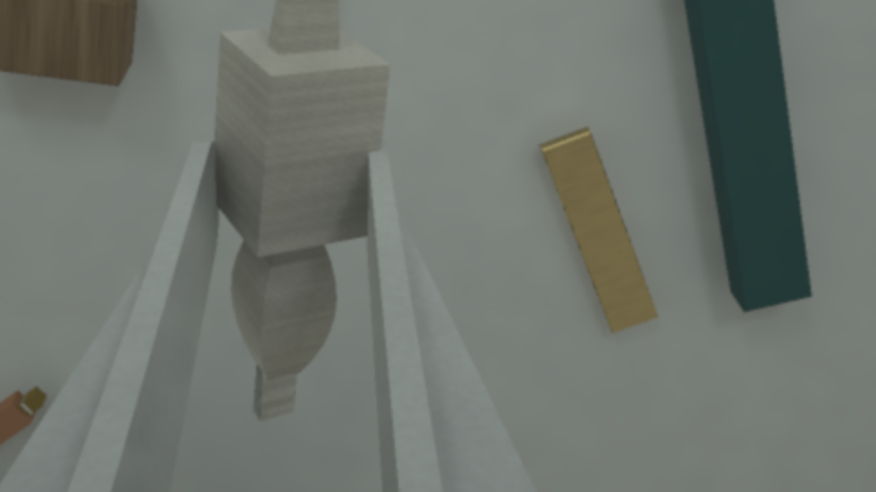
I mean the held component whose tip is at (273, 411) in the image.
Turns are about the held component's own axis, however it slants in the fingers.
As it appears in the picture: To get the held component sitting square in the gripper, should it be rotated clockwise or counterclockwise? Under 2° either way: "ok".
clockwise

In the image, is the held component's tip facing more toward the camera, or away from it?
away

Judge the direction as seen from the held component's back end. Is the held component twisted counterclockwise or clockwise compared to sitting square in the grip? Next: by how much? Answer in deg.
counterclockwise, 27°
